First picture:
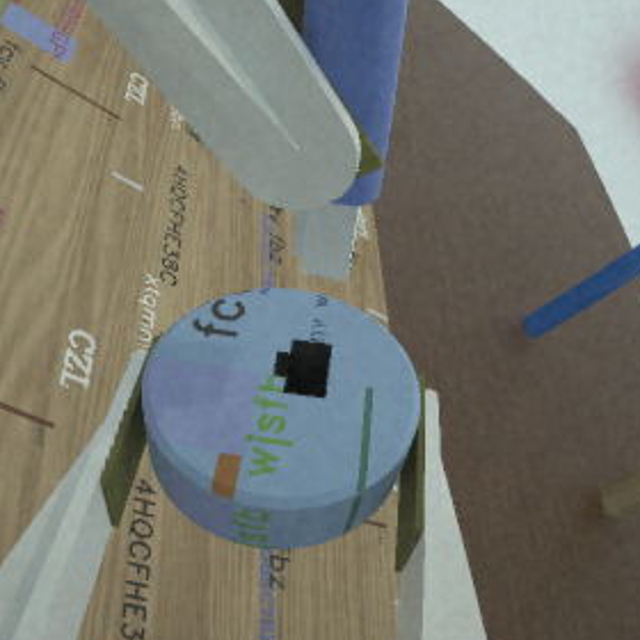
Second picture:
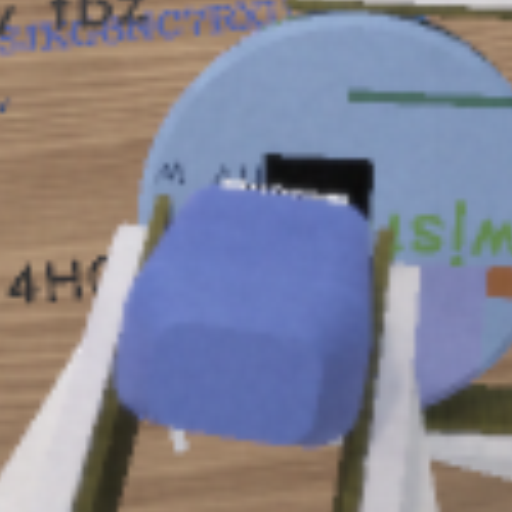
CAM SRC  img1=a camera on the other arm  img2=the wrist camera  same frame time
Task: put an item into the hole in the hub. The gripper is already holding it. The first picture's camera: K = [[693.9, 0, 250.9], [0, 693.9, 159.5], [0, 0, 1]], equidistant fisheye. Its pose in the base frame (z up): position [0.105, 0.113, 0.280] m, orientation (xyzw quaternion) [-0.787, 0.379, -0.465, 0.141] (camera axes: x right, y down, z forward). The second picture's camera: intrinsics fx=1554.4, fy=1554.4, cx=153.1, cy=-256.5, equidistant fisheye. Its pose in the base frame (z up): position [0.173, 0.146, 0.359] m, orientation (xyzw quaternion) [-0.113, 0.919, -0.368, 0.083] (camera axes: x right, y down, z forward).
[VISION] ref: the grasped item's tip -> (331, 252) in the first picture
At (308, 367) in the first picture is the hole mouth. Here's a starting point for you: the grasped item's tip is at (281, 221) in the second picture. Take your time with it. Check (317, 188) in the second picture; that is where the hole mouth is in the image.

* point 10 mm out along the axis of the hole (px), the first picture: (314, 328)
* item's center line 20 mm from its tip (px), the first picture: (344, 138)
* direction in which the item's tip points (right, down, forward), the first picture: [-0.02, 0.82, 0.57]
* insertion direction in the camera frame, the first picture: [-0.03, 0.83, 0.56]
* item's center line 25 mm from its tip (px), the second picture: (263, 285)
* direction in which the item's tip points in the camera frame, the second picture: [0.14, 0.10, 0.99]
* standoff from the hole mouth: 25 mm
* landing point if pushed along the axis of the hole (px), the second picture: (295, 179)
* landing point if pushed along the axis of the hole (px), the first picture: (315, 357)
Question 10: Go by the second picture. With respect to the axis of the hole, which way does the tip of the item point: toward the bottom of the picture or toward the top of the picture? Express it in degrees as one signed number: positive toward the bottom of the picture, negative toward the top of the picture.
-1
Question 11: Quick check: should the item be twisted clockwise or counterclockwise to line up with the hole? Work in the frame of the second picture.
counterclockwise
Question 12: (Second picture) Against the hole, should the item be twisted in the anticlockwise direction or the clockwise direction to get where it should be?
anticlockwise
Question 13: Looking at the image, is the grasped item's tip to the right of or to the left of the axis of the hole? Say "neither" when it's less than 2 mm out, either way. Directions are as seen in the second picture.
left
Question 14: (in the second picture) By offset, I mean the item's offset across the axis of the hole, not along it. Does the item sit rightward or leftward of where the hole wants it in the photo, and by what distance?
Leftward, 2 mm
